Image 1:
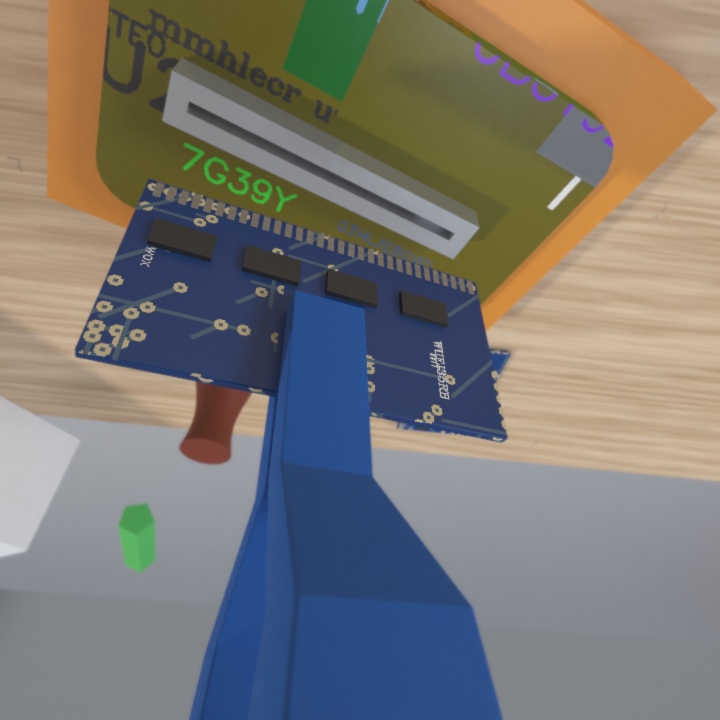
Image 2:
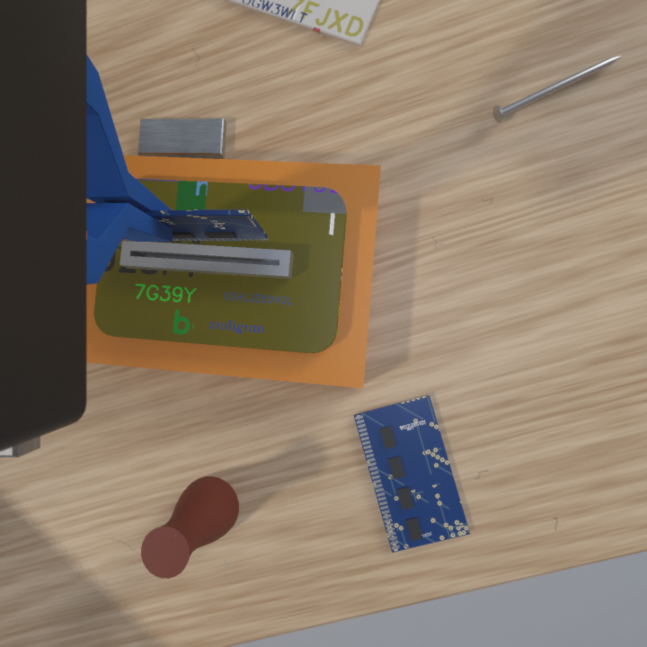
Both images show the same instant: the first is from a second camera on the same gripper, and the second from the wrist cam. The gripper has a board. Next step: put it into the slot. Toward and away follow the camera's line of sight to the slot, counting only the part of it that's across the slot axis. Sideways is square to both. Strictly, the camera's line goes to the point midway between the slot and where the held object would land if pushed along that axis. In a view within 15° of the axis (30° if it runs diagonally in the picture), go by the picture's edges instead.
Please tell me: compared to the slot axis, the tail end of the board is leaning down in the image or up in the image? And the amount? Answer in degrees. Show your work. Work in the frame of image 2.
Leading end at [179, 238]
10 mm back along its center line: [169, 232]
If it were straight, that would be at [166, 231]
The difference has a component of 0.3 px down in the image
At about 2.98 px/mm, that's 0.3 / 2.98 = 0.1 mm
Its tail end leans asin(0.1 / 10) = 1° that way, so its leading end points up in the image
So: down, 1 degree
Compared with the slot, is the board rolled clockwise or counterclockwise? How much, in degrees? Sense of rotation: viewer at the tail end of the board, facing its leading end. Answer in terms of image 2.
counterclockwise, 5 degrees
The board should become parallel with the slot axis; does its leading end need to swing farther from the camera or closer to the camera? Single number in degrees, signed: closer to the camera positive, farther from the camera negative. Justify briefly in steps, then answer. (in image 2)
Leading end at [179, 238]
10 mm back along its center line: [169, 232]
If it were straight, that would be at [166, 231]
The difference has a component of 2.6 px closer to the camera
At about 2.82 px/mm, that's 2.6 / 2.82 = 0.9 mm
Its tail end leans asin(0.9 / 10) = 5° that way, so its leading end points farther from the camera
So: 5
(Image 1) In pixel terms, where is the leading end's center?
[328, 238]
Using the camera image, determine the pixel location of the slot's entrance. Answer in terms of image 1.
[332, 178]
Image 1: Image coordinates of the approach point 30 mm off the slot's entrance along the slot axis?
[319, 262]
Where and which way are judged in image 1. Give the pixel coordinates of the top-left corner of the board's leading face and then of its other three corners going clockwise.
[156, 179], [470, 280], [466, 285], [155, 187]
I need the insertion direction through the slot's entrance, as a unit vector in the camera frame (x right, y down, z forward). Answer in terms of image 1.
[0.04, -0.76, 0.65]
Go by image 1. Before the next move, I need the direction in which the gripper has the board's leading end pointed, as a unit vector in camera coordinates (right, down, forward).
[-0.01, -0.81, 0.59]
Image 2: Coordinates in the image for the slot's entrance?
[203, 257]
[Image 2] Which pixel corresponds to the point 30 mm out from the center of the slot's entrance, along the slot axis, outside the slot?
[170, 240]
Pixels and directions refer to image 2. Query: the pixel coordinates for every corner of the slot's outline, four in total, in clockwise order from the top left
[131, 250], [278, 259], [278, 265], [130, 256]
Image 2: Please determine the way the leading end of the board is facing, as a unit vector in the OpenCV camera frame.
[0.02, 0.00, 1.00]
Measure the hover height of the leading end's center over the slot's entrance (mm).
24.7 mm
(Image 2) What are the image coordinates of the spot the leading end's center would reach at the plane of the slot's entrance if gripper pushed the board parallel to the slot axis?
[205, 253]
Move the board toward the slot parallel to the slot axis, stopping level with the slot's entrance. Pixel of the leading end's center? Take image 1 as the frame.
[338, 172]
